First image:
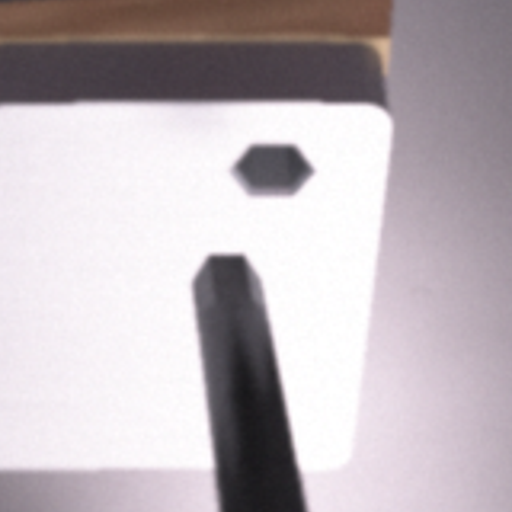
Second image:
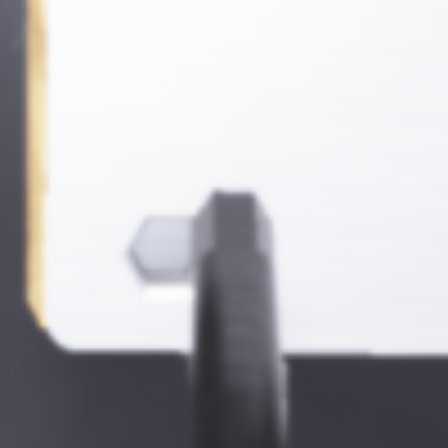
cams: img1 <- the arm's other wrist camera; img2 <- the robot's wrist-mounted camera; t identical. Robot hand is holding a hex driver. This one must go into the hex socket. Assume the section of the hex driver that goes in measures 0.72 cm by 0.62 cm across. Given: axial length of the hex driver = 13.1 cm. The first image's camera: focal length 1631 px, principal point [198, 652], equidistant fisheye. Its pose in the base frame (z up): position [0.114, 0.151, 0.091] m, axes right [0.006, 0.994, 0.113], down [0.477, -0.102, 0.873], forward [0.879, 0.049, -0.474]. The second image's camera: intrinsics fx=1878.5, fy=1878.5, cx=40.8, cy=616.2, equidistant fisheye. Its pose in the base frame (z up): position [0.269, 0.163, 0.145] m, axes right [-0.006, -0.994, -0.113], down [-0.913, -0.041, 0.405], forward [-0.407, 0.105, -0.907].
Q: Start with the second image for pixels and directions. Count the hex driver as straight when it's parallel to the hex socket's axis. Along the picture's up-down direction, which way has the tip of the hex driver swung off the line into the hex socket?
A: Upward

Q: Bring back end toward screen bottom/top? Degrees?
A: Toward screen top, 19°
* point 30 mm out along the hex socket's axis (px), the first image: [281, 408]
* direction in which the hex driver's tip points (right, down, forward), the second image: [0.06, -0.68, 0.73]
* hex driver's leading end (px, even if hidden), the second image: [232, 218]
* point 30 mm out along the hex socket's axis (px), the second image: [196, 344]
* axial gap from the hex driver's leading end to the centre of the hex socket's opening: 9.5 mm
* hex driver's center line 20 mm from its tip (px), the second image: [236, 348]
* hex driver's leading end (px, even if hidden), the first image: [226, 278]

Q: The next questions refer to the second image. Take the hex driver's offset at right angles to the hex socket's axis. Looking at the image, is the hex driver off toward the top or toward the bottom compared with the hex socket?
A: It's off toward the top of the image.

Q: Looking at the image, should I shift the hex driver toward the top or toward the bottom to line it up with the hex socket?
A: Shift it toward the bottom of the image.

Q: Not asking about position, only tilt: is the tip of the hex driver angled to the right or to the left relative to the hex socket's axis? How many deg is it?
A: 4° right

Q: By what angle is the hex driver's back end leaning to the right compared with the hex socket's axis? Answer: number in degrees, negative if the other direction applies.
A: -4
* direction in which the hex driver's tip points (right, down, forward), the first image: [-0.06, -0.67, 0.74]
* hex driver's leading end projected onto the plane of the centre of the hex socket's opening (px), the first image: [225, 209]
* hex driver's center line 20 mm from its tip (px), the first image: [243, 388]
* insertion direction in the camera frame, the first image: [0.00, -0.88, 0.48]
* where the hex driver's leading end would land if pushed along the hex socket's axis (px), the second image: [222, 197]
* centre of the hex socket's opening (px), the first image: [272, 170]

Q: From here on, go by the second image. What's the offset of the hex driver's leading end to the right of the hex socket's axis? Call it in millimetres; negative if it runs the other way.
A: 4.6

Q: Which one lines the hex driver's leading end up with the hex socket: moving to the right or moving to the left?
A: left
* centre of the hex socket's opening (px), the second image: [170, 256]

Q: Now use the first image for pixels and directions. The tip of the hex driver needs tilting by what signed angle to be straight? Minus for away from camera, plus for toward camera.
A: +19°

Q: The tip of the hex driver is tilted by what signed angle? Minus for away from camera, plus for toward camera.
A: -19°
